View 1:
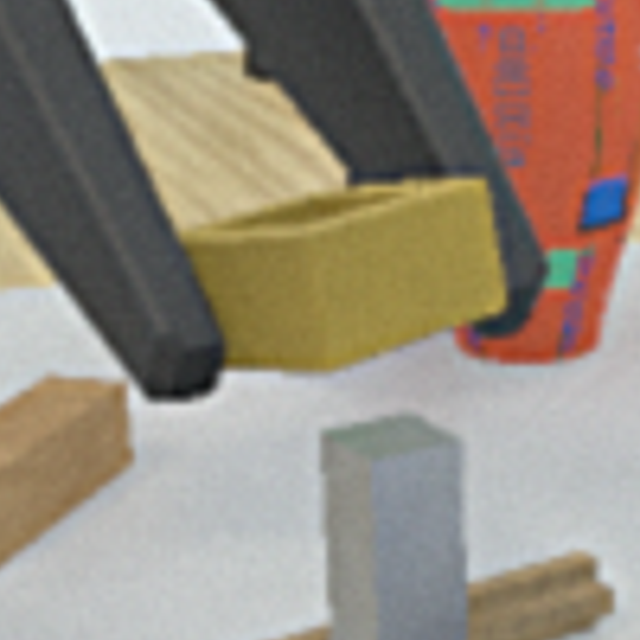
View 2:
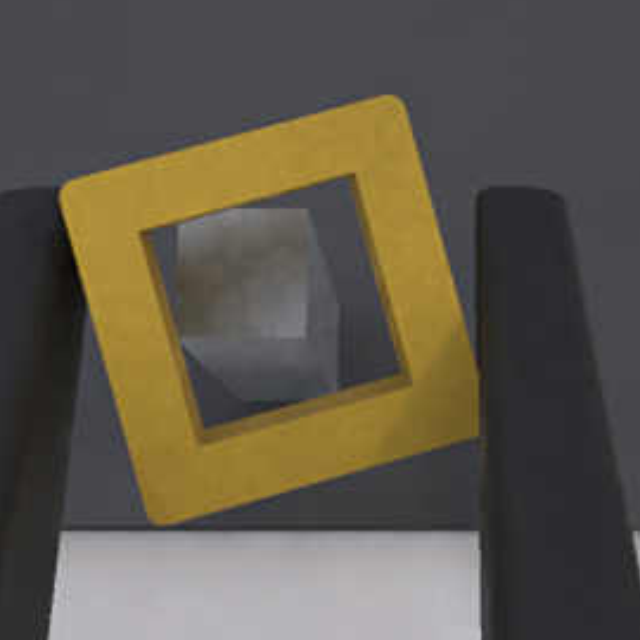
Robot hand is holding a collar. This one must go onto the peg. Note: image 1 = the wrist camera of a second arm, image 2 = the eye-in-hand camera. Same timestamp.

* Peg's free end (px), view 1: (391, 435)
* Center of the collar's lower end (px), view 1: (337, 338)
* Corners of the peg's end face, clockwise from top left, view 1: (319, 431), (409, 411), (463, 440), (370, 461)
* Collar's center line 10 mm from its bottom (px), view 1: (315, 232)
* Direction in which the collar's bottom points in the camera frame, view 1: [0.18, 0.93, 0.31]
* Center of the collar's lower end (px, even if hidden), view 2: (275, 302)
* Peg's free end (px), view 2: (241, 272)
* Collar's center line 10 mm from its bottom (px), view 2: (276, 307)
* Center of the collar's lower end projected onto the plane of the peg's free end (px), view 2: (285, 319)
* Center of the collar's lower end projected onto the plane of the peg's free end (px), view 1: (341, 431)
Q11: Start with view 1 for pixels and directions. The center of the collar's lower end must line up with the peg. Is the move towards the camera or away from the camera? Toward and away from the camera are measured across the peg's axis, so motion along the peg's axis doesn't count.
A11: Towards
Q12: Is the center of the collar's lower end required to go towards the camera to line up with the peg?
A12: Yes
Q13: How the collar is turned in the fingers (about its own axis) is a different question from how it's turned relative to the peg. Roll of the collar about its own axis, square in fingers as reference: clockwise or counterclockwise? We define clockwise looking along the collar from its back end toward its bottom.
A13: Counterclockwise
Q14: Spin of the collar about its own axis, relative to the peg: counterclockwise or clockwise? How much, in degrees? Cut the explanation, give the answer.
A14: 16° counterclockwise
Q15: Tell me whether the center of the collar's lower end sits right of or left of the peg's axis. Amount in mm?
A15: 4.7 mm left
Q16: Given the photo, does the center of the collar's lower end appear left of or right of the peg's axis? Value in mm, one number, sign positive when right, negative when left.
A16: -4.7
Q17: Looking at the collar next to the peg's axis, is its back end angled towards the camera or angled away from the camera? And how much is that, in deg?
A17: 6° away
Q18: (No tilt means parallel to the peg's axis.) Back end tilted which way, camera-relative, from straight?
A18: Away from the camera.
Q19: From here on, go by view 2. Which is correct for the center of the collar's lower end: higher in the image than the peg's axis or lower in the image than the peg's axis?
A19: Lower
